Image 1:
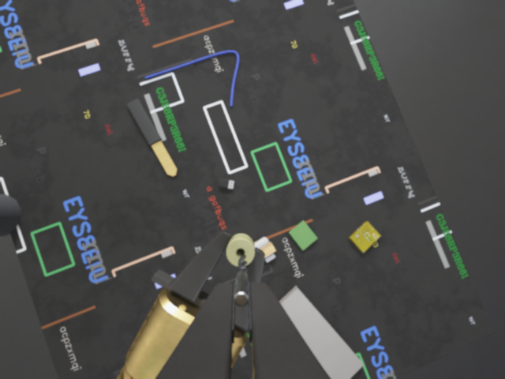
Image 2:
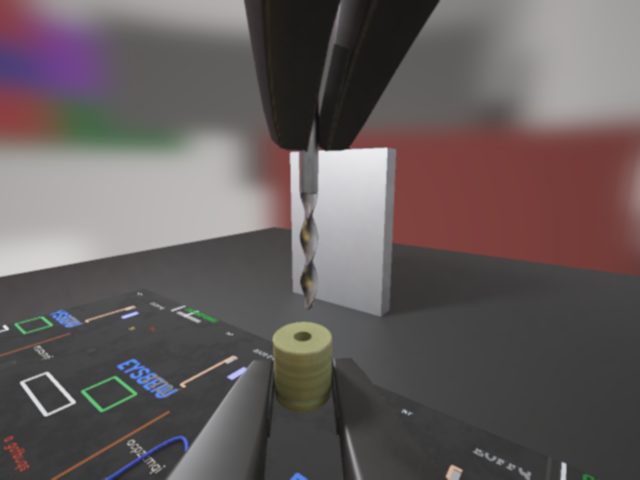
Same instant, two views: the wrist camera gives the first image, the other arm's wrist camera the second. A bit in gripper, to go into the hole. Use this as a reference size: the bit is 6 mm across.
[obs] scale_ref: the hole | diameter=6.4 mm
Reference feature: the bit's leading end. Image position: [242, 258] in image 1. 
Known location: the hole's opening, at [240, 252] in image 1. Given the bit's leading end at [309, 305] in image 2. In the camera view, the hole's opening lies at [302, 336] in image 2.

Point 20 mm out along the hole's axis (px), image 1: [239, 259]
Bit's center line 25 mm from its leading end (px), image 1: [242, 269]
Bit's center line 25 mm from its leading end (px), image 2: [308, 233]
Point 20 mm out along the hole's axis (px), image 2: [302, 282]
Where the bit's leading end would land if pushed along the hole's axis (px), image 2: [309, 336]
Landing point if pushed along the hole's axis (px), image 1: [243, 254]
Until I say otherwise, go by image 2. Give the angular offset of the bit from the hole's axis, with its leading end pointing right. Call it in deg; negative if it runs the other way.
0.0
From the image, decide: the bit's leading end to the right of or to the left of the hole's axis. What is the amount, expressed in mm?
2.2 mm right
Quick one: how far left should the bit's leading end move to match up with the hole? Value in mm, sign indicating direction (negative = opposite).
2.2
